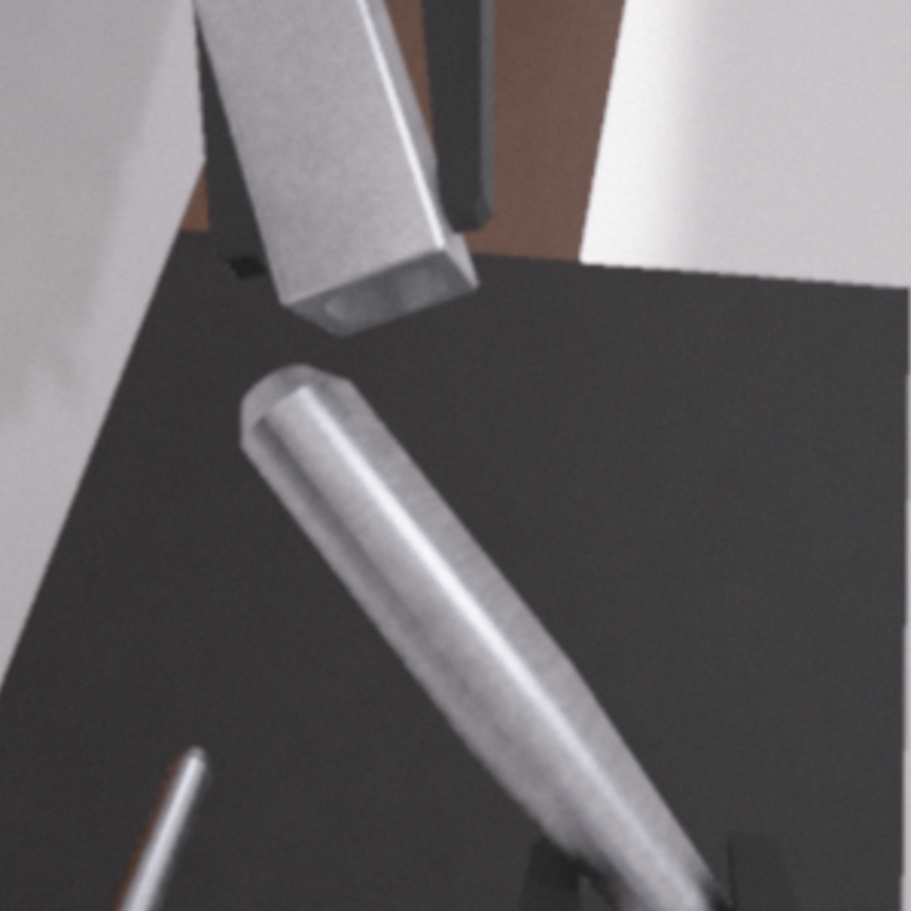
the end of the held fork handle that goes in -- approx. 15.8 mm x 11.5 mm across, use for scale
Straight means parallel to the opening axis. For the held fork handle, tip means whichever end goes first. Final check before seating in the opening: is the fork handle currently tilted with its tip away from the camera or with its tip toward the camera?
It is tilted with its tip 5° away from the camera.

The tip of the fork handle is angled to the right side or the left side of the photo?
It is angled to the left side.

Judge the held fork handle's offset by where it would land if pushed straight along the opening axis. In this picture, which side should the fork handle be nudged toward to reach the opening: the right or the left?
It should be nudged toward the right.

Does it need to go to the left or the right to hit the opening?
right

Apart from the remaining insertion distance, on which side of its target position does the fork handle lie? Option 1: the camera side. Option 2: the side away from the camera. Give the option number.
2

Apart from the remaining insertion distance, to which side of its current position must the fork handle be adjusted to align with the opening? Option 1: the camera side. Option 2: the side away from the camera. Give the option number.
1

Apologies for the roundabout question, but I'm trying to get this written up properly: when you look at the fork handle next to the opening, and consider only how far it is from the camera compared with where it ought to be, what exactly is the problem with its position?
It's too far from the camera
